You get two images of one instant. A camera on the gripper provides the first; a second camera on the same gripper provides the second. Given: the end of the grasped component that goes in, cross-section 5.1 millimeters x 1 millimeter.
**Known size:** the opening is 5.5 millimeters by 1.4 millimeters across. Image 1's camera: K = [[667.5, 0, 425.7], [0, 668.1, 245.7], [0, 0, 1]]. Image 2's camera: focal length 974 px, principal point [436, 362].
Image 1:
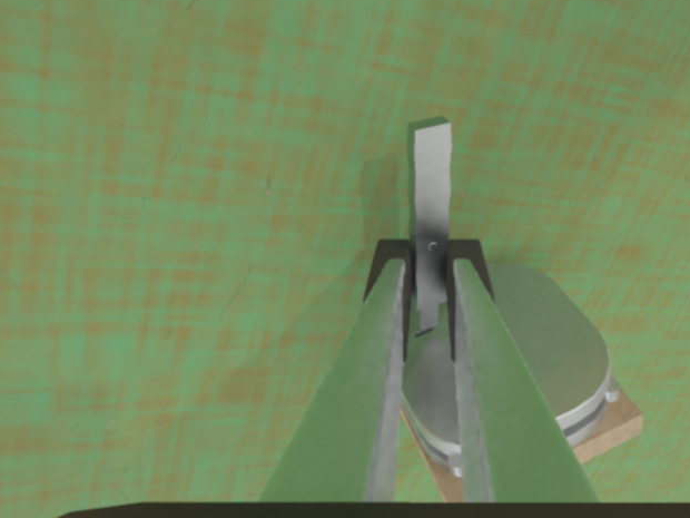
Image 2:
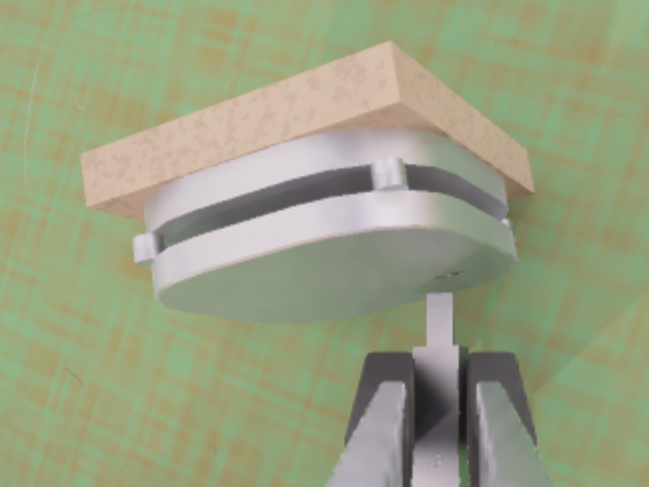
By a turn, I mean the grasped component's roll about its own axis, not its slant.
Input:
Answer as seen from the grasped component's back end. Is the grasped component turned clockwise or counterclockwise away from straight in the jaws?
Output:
counterclockwise
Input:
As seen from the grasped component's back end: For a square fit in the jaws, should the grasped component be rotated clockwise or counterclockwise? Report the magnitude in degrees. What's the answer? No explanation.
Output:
clockwise, 26 degrees
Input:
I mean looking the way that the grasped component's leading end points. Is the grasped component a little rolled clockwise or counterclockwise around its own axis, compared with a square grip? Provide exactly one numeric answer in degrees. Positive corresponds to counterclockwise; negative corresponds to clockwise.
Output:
+26
